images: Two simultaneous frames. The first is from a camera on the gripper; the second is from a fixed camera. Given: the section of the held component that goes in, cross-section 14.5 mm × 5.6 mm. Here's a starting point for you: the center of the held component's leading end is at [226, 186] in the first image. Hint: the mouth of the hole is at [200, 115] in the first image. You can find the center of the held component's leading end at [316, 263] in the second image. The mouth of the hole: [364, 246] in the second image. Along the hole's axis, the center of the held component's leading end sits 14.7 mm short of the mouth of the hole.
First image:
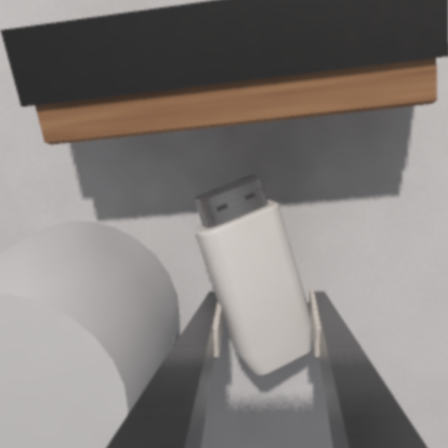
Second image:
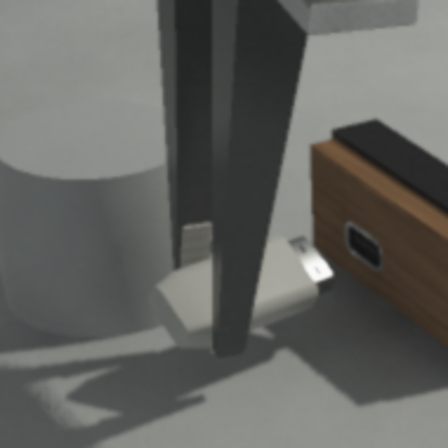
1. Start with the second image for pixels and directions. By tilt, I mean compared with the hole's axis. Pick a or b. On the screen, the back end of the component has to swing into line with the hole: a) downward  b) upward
b
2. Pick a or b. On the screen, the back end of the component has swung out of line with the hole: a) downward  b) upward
a
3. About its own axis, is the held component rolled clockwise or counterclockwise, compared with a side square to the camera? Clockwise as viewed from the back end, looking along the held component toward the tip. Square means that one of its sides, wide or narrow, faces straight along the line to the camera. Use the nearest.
Counterclockwise
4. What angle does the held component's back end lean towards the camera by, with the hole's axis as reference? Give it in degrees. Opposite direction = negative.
8
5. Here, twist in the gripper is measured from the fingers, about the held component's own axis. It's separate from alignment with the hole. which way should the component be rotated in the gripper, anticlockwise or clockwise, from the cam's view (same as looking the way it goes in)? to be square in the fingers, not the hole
anticlockwise
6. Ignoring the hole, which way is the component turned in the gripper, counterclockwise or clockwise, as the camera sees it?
It's turned clockwise in the gripper.
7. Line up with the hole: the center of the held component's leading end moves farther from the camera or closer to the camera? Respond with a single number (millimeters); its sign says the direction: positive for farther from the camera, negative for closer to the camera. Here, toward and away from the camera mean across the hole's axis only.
3
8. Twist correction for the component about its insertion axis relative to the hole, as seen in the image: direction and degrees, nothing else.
counterclockwise 33°
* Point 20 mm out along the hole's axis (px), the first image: [216, 211]
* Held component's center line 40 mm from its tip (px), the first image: [279, 353]
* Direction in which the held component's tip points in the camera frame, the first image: [-0.28, -0.90, -0.33]
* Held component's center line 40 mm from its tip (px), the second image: [172, 315]
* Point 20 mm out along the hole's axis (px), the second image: [289, 267]
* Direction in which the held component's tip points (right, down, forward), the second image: [0.70, -0.31, 0.64]
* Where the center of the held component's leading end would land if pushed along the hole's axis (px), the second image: [371, 247]
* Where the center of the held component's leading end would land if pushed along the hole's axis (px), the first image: [215, 114]
